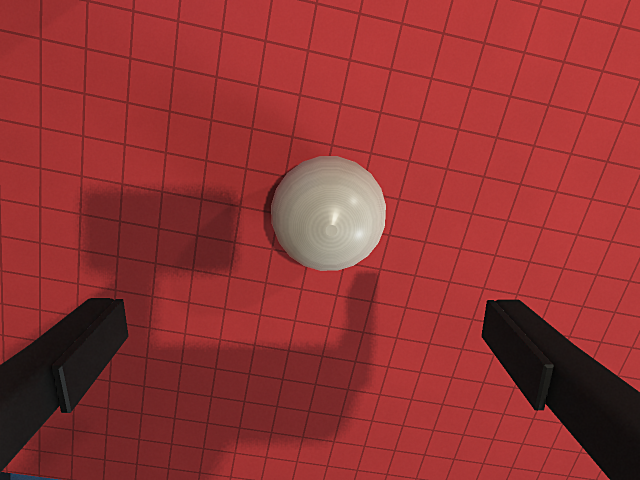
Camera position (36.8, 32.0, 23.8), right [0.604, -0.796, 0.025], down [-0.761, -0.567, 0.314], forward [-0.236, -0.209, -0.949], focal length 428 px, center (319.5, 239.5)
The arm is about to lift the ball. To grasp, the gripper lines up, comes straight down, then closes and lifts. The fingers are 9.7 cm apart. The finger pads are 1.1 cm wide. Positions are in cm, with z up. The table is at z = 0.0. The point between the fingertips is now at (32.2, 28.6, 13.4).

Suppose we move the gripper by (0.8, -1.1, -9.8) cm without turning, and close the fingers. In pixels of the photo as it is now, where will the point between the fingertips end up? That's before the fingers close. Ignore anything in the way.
(334, 220)

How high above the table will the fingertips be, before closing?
3.6 cm

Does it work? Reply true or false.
true

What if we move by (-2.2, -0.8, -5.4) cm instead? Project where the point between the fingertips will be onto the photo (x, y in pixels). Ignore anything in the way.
(291, 301)

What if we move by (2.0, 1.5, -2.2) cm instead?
(307, 210)

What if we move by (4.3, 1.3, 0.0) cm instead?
(371, 160)

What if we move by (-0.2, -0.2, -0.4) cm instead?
(309, 318)
